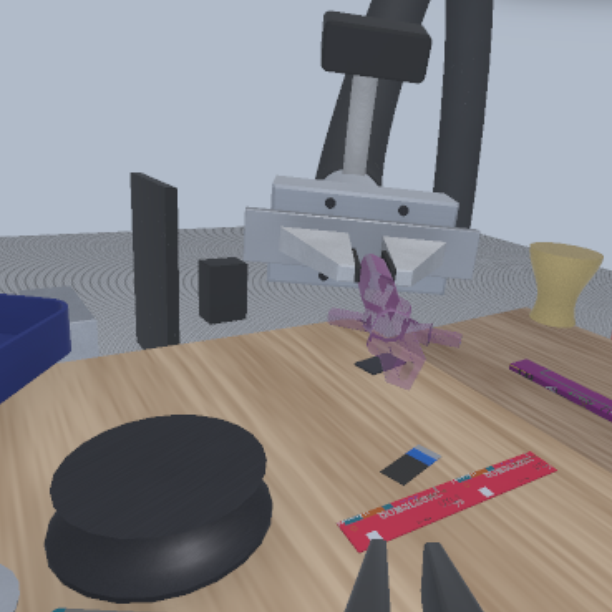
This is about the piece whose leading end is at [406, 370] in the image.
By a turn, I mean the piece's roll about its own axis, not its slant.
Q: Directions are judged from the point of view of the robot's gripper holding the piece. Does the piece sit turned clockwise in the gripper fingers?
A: no
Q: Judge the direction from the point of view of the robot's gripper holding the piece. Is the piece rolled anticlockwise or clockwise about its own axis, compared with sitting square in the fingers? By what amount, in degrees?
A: anticlockwise, 19°
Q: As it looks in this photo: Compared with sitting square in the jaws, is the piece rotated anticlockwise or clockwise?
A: clockwise
